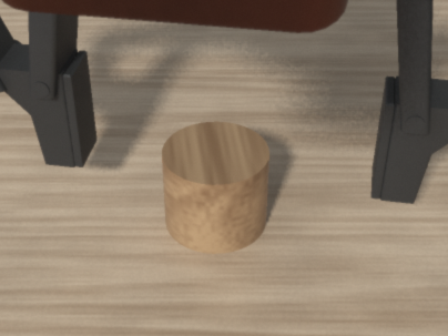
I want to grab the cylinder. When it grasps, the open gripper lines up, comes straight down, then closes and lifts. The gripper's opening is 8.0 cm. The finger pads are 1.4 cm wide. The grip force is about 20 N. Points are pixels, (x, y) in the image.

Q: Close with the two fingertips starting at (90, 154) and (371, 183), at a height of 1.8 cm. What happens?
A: It's held firmly, and lifts cleanly.
